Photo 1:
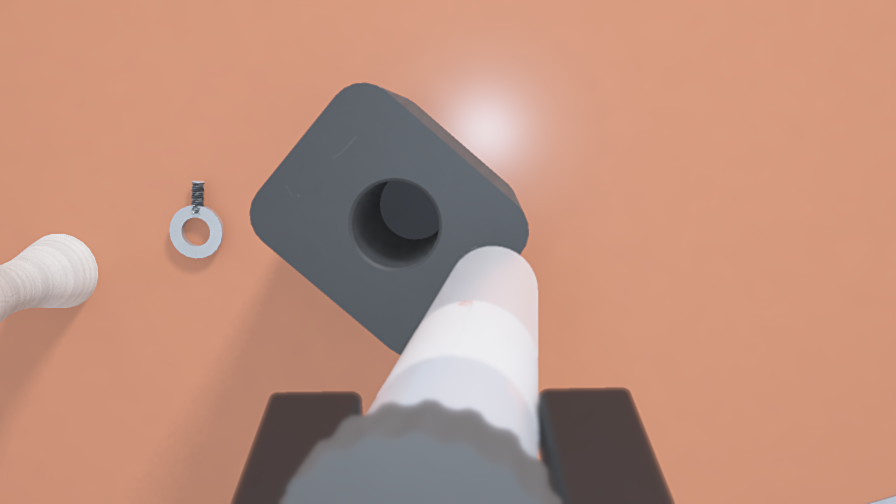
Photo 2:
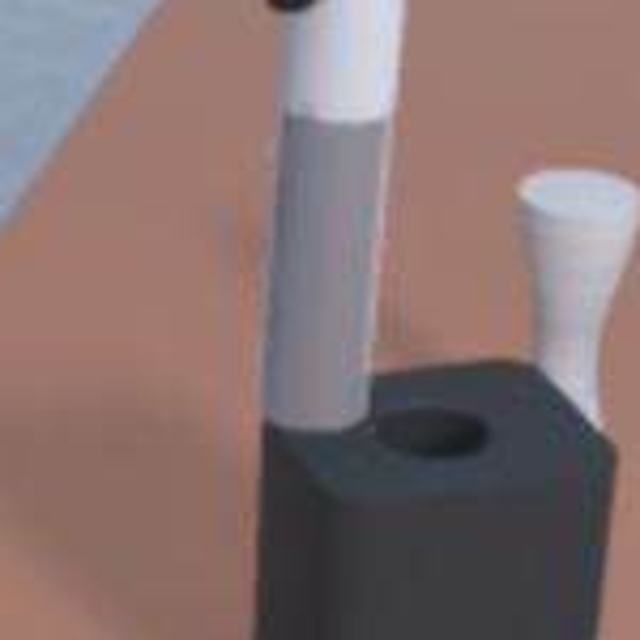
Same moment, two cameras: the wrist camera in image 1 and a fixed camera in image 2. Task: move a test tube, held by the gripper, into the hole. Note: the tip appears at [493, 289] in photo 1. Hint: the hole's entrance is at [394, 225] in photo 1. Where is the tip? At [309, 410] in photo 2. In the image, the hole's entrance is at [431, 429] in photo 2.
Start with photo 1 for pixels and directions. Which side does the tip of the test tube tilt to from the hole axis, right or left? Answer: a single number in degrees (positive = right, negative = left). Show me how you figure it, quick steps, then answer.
Tip at [493, 289]
50 mm back along its center line: [478, 342]
If it were straight, that would be at [495, 342]
The difference has a component of 17.3 px left
At about 5.27 px/mm, that's 17.3 / 5.27 = 3.3 mm
Its tail end leans asin(3.3 / 50) = 4° that way, so its tip points right
=> 4
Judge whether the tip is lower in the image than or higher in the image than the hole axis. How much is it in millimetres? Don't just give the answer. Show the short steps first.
Tip at [493, 289], hole at [394, 225]
Gap along the axis ≈ 11.6 mm
Pushed straight in, it lands at [492, 280]
Its miss has a component of 54.9 px down in the image
Scale that way ≈ 3.7 px/mm
Offset = 54.9 / 3.7 = 14.8 mm
=> lower, 14.8 mm
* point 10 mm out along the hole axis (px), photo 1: [390, 229]
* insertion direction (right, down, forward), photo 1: [0.05, -0.16, 0.99]
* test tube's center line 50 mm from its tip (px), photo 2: [328, 173]
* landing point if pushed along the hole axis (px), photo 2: [306, 460]
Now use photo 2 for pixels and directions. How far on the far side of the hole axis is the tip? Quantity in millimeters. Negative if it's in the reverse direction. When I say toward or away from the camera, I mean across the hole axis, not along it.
-16.8
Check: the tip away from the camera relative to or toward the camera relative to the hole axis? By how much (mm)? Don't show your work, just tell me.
toward, 16.8 mm
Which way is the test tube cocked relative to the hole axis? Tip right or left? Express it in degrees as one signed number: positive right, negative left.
-1
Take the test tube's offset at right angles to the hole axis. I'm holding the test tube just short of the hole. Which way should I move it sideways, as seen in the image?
Right.
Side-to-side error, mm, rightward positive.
-24.9 mm
